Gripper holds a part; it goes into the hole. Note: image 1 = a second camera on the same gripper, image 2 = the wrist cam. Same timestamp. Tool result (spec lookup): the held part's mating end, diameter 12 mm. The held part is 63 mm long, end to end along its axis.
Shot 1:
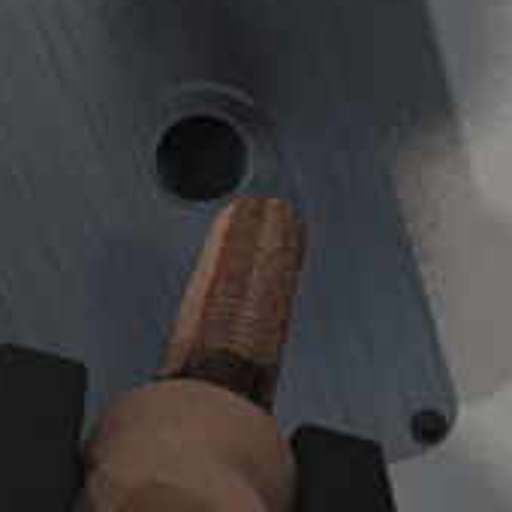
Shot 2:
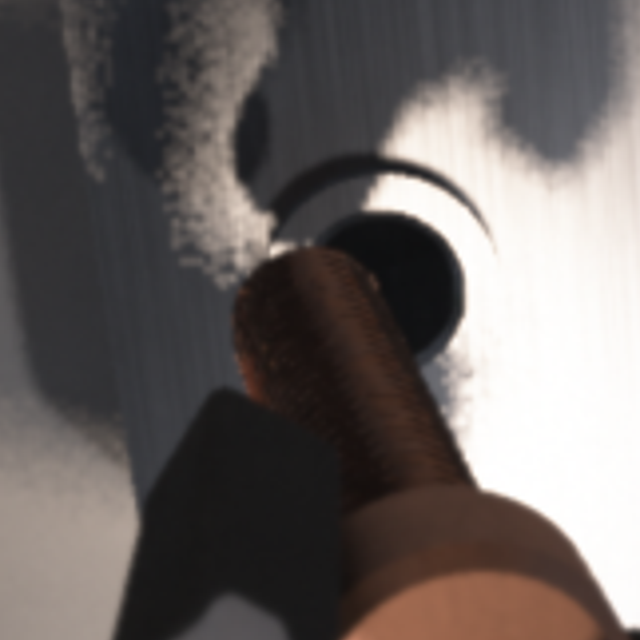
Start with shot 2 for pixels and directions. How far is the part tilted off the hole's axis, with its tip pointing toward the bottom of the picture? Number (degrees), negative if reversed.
-5.5
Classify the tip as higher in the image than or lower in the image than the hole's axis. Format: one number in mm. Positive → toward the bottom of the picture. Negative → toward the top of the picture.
-3
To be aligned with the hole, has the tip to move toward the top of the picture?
No
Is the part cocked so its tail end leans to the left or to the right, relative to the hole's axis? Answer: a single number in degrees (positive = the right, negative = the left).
8.3
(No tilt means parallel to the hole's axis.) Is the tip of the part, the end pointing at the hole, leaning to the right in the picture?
No
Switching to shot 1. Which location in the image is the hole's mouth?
[202, 161]
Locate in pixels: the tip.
[259, 237]
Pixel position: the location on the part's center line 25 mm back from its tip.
[233, 325]
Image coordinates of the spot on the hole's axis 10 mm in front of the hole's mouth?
[202, 191]
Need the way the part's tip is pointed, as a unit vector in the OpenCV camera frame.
[0.17, -0.48, 0.86]
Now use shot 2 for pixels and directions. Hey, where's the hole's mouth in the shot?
[381, 294]
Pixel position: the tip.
[305, 317]
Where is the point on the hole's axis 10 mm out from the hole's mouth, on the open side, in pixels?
[384, 322]
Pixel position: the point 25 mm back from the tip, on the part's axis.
[356, 440]
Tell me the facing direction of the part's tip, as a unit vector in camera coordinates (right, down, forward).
[-0.15, -0.44, 0.89]
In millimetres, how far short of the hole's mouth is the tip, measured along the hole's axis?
21 mm
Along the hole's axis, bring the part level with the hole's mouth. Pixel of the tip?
[307, 259]
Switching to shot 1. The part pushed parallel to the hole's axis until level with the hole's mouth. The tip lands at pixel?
[251, 171]
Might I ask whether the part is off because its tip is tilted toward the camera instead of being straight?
No
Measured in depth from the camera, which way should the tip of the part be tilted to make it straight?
Toward the camera
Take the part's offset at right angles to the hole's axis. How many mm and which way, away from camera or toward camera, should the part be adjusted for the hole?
2 mm toward the camera.
